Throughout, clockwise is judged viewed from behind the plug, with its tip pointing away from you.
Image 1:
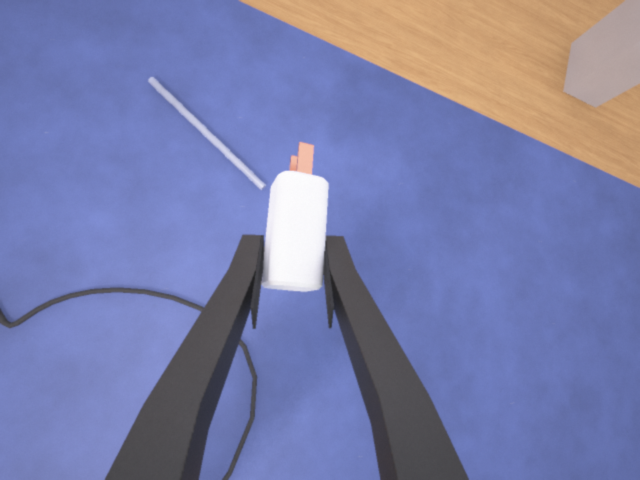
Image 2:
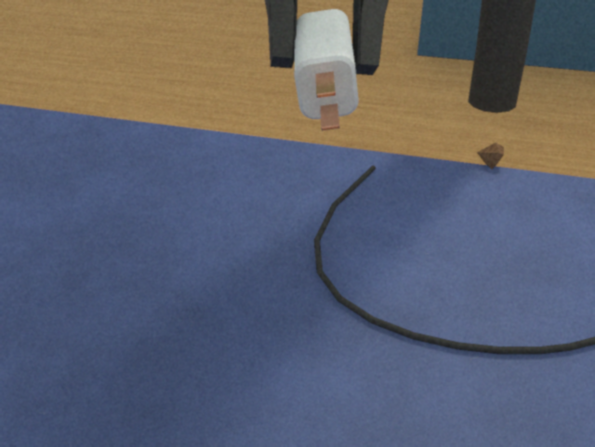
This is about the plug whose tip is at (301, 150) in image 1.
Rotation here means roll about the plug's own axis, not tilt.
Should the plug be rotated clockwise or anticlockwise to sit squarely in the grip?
anticlockwise

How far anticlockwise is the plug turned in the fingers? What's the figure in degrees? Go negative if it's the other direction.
-16
